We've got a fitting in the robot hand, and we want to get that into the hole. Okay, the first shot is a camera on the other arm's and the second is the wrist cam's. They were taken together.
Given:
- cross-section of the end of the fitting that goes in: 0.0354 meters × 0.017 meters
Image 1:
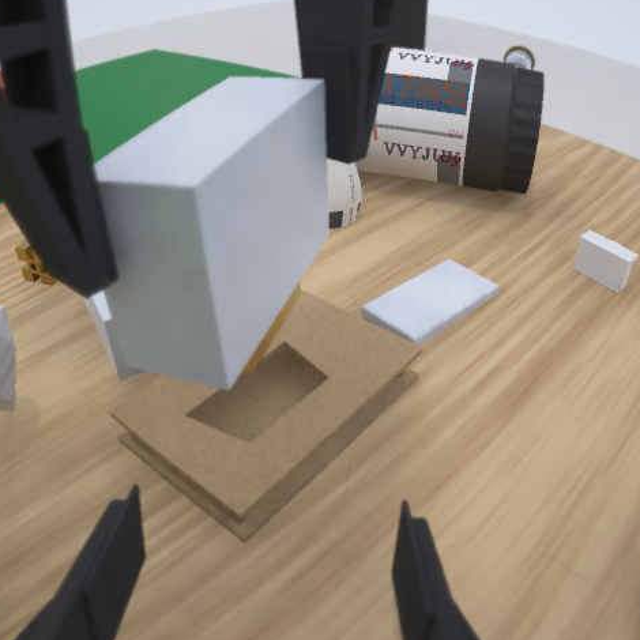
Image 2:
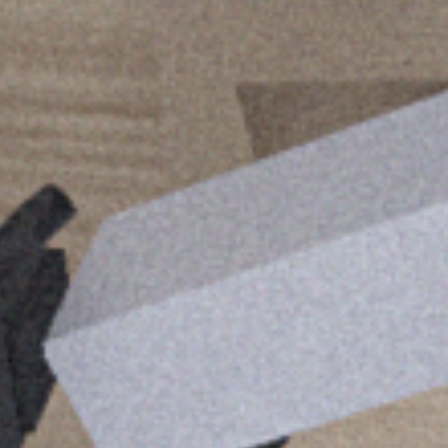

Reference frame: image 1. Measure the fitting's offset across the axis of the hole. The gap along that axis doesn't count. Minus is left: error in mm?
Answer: -3.4 mm

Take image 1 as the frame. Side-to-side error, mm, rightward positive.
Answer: -3.4 mm

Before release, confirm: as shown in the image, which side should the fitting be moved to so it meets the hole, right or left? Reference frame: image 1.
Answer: Right

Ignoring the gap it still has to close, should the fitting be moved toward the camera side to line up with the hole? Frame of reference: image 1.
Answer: No

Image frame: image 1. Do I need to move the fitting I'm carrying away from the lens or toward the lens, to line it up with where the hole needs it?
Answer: I need to move it away from the lens.

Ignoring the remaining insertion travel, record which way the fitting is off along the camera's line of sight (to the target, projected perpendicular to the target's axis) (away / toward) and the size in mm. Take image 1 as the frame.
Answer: Toward, 3.8 mm

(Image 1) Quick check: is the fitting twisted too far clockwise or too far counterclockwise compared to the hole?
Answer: counterclockwise

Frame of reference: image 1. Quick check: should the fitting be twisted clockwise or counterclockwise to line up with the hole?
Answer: clockwise

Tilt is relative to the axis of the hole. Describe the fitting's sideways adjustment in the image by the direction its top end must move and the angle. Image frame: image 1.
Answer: Right, 2°
